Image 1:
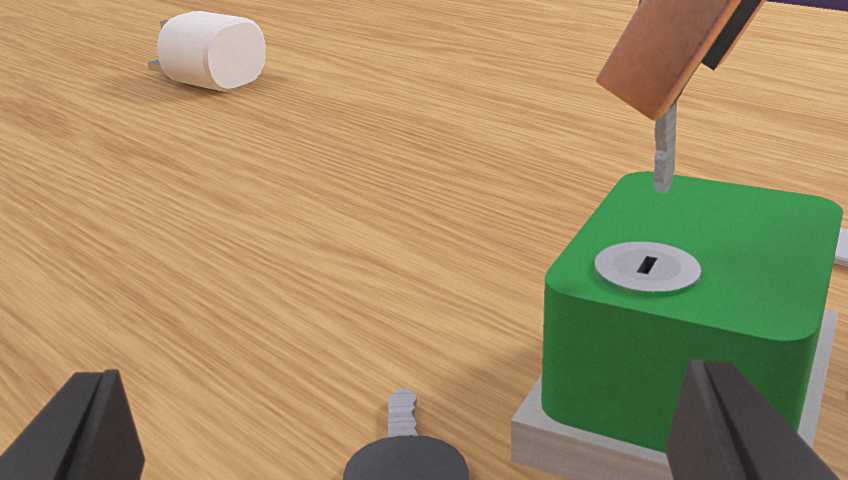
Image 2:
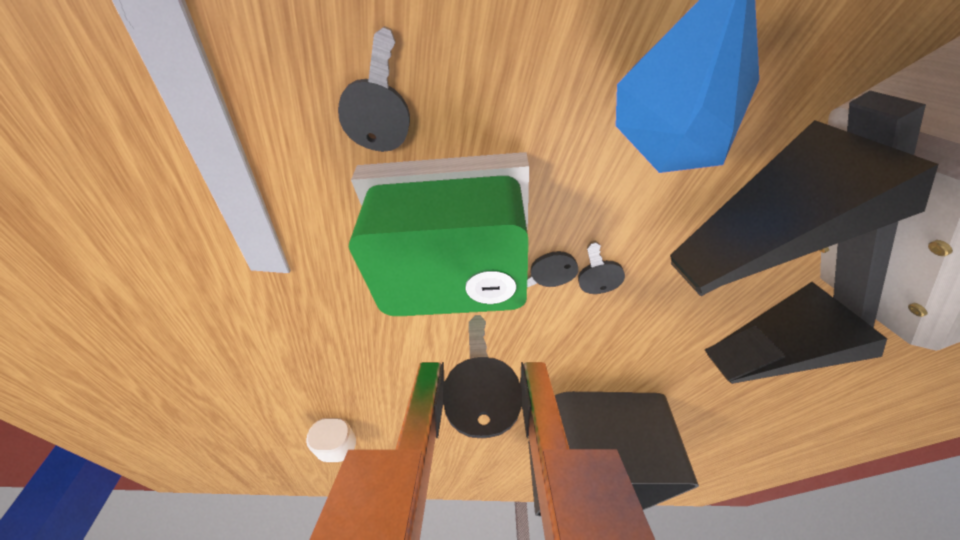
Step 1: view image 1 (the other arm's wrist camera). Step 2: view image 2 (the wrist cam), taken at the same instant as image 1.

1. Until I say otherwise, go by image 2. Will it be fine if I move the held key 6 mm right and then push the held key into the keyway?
Not yet. Tilt the held key's back end 3° left and 3° toward the camera, pivoting on its leading end. Roll it 4° counterclockwise, as seen from its back end. Then make that move, and push it straight in.
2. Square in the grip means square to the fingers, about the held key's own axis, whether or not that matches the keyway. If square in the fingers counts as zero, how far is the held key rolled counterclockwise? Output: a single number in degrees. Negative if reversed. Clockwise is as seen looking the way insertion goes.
0
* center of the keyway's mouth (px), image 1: x=647, y=265
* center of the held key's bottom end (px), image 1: x=662, y=190
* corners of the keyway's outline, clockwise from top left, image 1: x=646, y=255, x=658, y=258, x=648, y=274, x=636, y=272
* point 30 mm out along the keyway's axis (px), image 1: x=659, y=125
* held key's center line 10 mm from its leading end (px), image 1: x=664, y=143
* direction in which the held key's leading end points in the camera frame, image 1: [0.10, 0.88, 0.46]
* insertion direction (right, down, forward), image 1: [0.03, 0.89, 0.45]
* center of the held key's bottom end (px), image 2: x=477, y=316
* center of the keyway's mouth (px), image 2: x=490, y=288
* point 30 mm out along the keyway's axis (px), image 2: x=493, y=351
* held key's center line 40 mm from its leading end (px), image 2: x=483, y=421
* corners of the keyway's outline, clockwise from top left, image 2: x=481, y=287, x=499, y=286, x=500, y=289, x=481, y=290
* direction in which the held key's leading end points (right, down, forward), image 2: [-0.06, -0.77, 0.63]
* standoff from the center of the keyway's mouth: 14 mm
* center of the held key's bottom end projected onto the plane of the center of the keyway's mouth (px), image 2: x=477, y=288
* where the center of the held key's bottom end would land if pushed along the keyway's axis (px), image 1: x=656, y=253
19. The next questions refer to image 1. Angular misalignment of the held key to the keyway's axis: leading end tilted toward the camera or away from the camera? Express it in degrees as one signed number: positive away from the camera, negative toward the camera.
2
